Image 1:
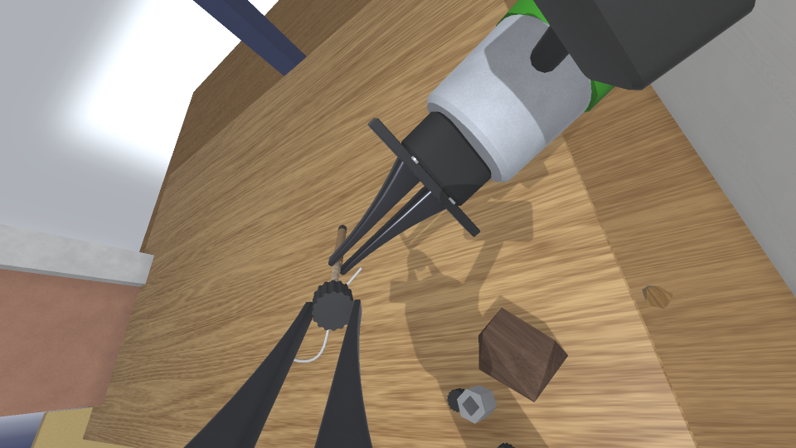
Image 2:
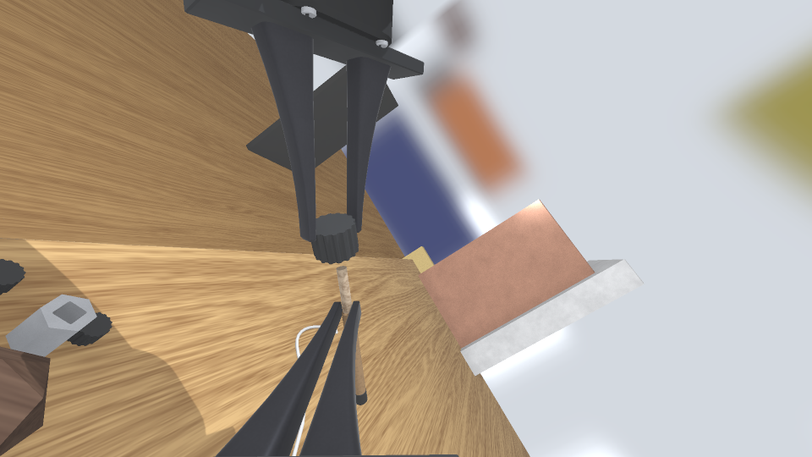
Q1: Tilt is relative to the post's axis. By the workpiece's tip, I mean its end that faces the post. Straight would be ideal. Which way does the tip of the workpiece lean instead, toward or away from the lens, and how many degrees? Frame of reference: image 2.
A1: Away from the lens, 13°
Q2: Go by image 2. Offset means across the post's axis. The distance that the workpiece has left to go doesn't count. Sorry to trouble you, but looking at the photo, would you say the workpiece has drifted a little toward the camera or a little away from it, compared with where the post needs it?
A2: away
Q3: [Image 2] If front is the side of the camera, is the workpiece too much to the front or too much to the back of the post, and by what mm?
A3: Too much to the back, 2 mm.
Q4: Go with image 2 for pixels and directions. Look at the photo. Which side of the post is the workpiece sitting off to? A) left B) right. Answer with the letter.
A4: A
